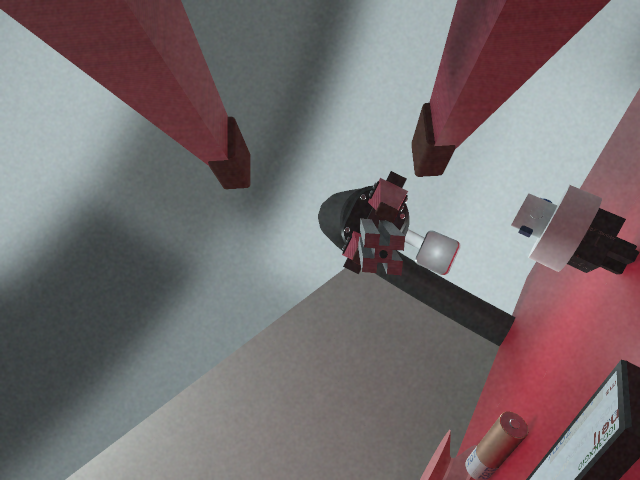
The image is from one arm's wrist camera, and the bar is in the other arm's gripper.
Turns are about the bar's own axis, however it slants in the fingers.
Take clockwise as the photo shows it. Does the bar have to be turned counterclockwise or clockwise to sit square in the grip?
Clockwise
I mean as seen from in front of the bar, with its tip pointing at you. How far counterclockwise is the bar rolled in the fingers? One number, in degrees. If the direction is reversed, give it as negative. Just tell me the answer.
21
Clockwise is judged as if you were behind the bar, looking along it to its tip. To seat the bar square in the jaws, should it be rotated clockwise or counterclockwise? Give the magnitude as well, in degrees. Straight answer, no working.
Counterclockwise, 21 degrees
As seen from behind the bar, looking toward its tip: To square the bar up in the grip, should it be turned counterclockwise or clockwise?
Counterclockwise
